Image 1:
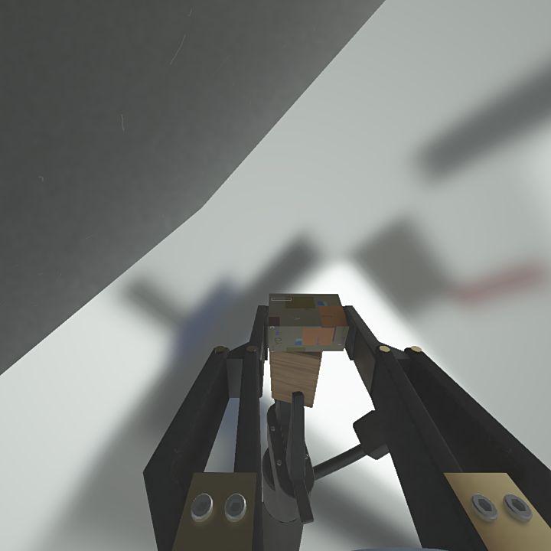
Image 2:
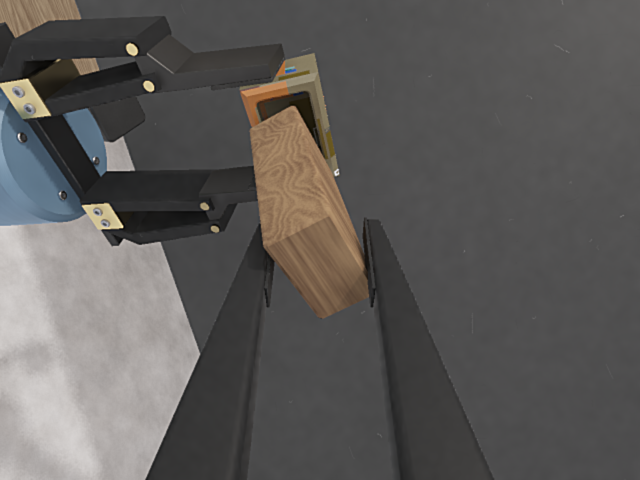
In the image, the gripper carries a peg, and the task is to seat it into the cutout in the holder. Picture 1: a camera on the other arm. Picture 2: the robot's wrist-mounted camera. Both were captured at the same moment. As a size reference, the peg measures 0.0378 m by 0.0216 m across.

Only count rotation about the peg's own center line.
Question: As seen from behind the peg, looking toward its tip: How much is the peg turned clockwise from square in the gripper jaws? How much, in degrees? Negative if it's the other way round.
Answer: -26

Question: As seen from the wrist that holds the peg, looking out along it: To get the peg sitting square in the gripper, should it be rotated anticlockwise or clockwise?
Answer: clockwise
